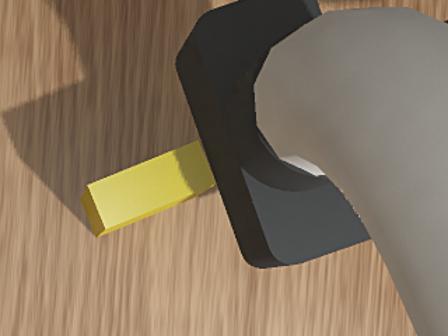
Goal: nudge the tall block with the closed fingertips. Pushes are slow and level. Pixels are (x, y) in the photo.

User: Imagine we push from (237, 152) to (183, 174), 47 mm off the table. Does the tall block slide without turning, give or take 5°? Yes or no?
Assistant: Yes
